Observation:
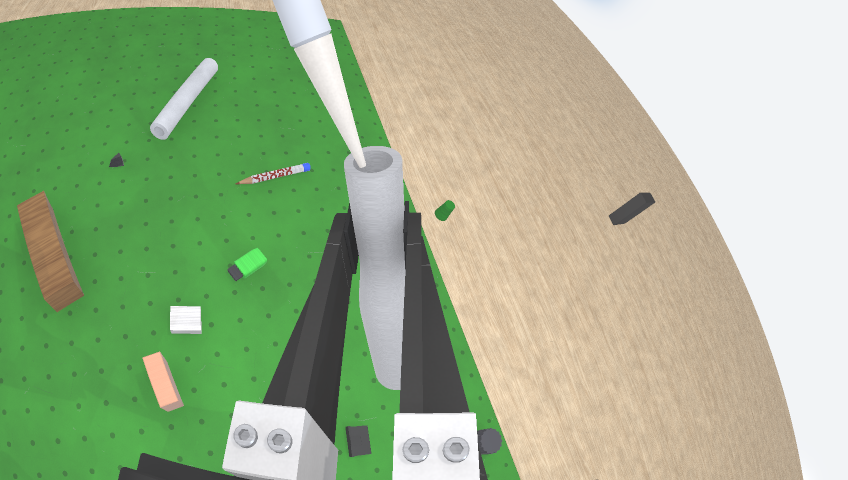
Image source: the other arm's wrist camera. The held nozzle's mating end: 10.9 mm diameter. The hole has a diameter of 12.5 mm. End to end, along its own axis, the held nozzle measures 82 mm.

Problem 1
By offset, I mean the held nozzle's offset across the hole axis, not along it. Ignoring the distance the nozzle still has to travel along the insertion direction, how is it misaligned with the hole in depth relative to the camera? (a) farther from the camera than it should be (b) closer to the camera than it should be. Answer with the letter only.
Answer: b

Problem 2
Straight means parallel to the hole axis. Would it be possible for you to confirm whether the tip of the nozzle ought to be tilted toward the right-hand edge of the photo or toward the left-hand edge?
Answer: It ought to be tilted toward the left-hand edge.

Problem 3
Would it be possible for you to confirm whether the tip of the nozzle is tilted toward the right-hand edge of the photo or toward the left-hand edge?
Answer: It is tilted toward the right-hand edge.

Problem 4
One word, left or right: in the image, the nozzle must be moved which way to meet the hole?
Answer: right

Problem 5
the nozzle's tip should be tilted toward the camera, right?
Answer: no
